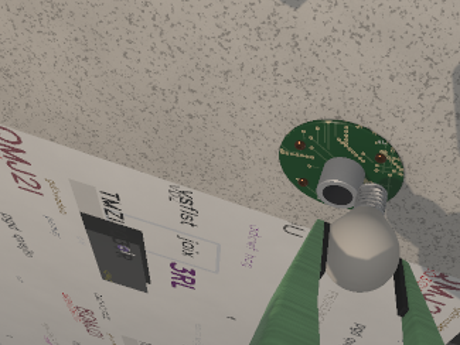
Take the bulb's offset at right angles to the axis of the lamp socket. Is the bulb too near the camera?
Yes
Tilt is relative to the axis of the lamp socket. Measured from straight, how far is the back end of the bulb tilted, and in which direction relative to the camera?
3°, toward the camera
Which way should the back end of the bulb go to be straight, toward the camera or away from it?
Away from the camera, by 3°.
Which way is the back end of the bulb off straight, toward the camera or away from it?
Toward the camera, by 3°.
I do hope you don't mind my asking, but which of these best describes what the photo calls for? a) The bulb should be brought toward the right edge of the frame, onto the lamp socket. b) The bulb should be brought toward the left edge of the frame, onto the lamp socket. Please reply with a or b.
b
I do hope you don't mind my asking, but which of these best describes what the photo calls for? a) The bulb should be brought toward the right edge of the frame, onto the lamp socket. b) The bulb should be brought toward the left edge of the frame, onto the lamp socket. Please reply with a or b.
b
